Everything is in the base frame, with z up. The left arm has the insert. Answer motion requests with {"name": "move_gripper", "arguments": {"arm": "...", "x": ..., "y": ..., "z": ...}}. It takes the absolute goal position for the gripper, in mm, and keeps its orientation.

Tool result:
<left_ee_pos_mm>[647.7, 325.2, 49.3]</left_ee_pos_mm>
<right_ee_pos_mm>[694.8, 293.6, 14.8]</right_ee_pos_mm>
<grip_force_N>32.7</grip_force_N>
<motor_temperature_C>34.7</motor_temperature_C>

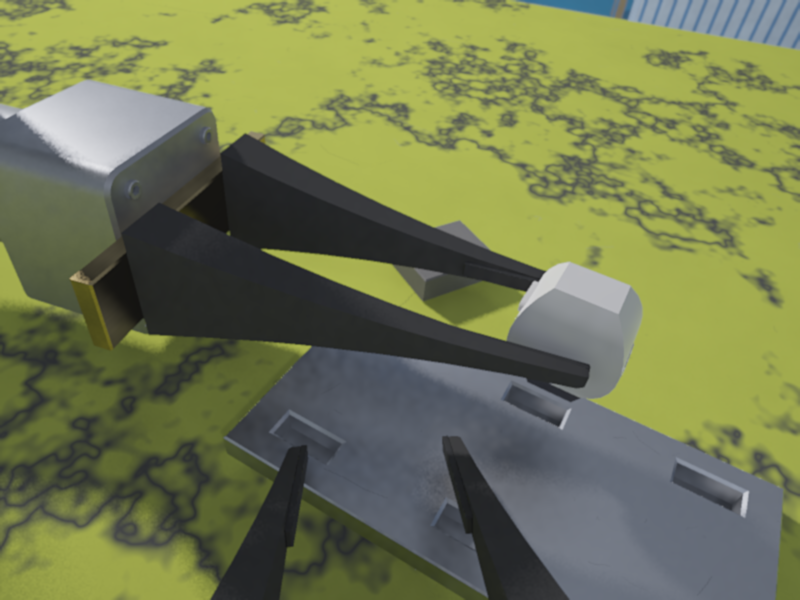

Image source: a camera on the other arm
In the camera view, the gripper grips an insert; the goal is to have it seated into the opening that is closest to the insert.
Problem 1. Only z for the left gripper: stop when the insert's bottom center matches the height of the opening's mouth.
{"name": "move_gripper", "arguments": {"arm": "left", "x": 647.7, "y": 325.2, "z": 31.7}}
